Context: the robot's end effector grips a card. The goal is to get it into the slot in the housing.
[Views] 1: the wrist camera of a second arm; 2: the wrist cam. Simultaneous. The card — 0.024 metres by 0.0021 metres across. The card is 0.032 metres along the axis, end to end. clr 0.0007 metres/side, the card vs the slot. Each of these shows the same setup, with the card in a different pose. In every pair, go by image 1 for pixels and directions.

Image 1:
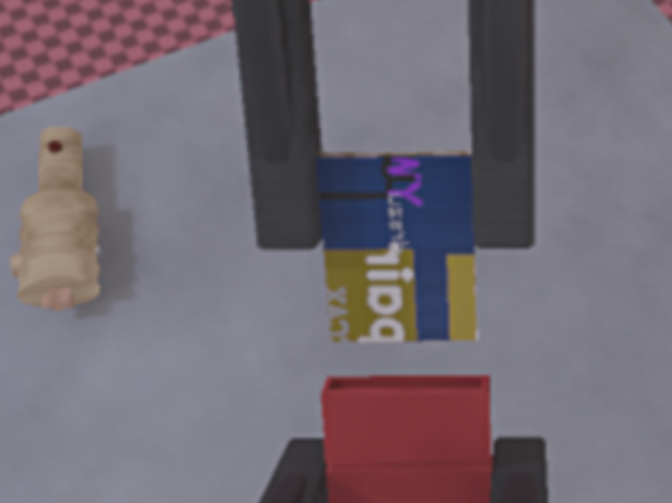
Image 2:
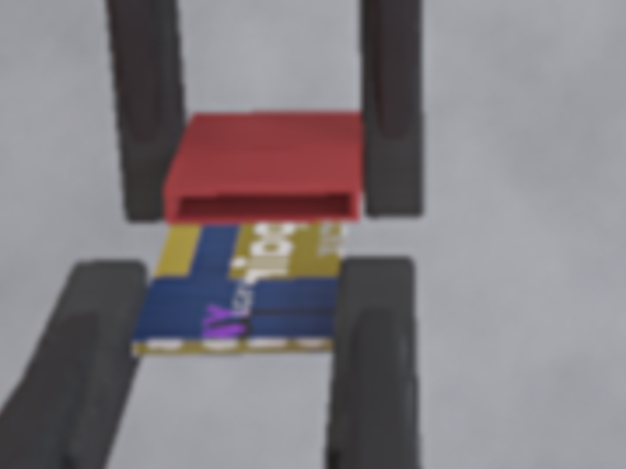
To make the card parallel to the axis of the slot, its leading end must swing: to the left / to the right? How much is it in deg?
0°
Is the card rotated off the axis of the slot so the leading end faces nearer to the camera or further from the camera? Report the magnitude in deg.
0°
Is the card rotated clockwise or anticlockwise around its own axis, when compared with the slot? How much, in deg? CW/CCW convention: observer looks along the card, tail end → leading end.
0°

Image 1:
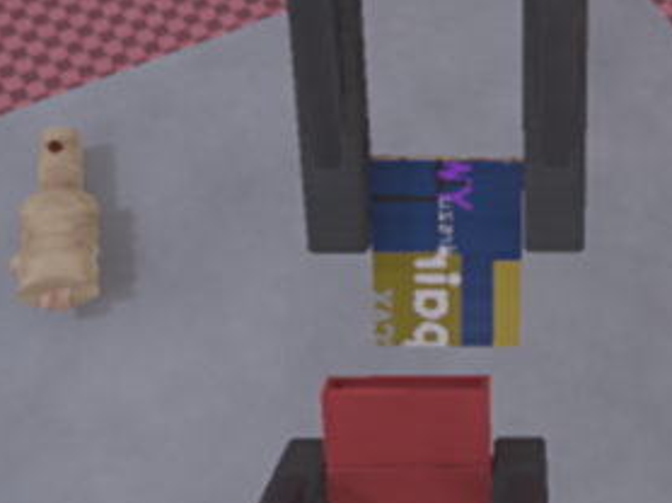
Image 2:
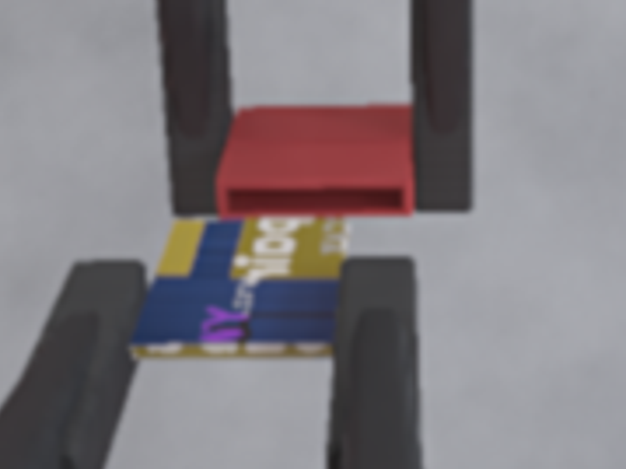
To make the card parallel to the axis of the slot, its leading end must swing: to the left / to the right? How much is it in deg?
2° right
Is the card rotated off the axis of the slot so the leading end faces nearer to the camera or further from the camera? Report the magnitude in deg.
2° nearer
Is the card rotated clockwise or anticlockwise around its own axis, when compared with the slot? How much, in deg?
0°
